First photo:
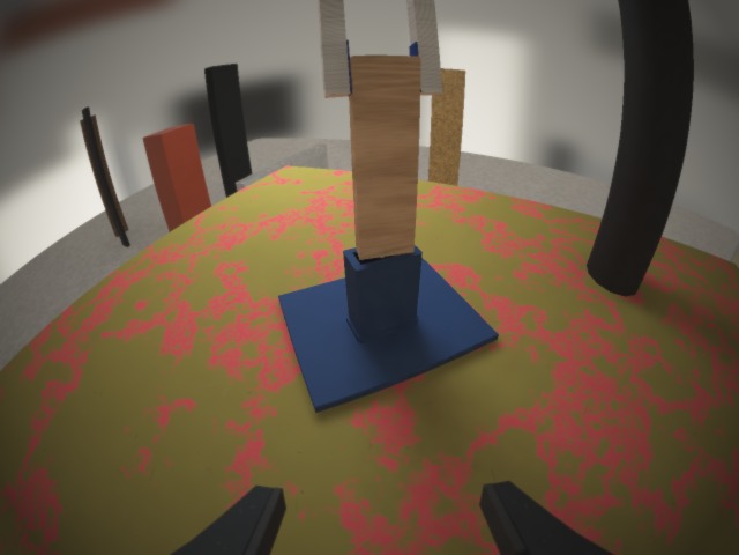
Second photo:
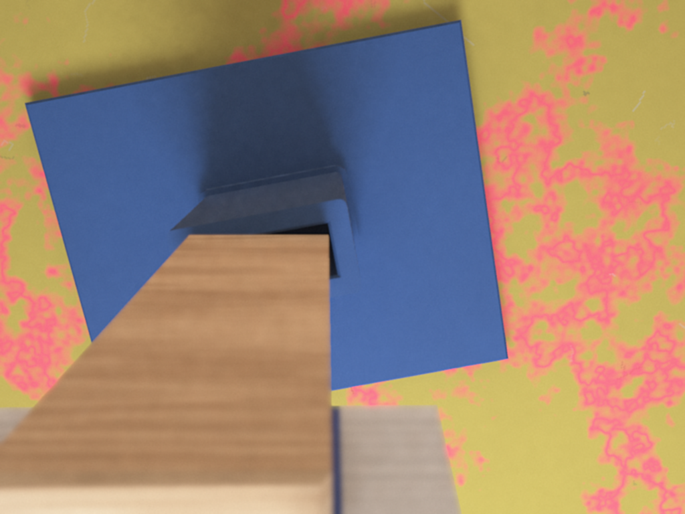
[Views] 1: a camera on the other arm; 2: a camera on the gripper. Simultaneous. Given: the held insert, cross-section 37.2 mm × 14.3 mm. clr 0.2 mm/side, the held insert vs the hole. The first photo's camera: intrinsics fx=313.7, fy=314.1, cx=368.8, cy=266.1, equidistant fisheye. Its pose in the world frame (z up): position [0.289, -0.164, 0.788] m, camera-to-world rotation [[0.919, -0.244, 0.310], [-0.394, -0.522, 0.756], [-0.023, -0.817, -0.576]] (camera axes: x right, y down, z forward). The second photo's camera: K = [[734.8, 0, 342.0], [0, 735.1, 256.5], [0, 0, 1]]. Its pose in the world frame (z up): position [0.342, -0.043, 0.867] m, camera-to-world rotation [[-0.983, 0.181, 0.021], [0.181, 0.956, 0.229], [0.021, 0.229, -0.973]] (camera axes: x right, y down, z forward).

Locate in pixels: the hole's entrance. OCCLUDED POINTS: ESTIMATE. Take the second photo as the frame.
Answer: (265, 262)
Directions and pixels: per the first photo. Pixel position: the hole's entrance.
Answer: (382, 251)
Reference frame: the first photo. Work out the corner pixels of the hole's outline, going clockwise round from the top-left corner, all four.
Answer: (353, 252), (401, 240), (411, 250), (361, 263)
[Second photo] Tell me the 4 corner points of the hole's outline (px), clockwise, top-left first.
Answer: (191, 248), (327, 223), (337, 275), (203, 300)
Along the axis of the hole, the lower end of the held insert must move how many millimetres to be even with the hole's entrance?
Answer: 0.2 mm
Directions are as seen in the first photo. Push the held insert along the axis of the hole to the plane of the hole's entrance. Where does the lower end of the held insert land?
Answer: (384, 252)
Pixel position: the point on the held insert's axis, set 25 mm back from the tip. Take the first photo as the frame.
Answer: (384, 219)
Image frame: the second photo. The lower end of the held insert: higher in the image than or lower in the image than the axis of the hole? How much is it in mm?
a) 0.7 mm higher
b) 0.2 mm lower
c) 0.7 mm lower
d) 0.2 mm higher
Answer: a
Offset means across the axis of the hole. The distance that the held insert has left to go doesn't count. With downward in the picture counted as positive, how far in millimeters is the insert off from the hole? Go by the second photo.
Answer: -0.7 mm
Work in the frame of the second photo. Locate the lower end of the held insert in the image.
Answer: (260, 259)
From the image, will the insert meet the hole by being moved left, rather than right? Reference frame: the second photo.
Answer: No
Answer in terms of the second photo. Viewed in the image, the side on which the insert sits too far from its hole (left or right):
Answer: Left
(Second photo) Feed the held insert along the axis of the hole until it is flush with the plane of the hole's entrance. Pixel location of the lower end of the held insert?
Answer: (260, 259)
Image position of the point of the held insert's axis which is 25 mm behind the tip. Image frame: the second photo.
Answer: (251, 284)
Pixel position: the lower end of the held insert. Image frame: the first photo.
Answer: (384, 251)
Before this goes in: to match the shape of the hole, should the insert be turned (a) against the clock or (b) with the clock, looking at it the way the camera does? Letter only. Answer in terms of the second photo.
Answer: a
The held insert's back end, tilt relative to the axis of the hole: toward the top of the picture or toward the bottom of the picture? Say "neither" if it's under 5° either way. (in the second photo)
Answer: neither
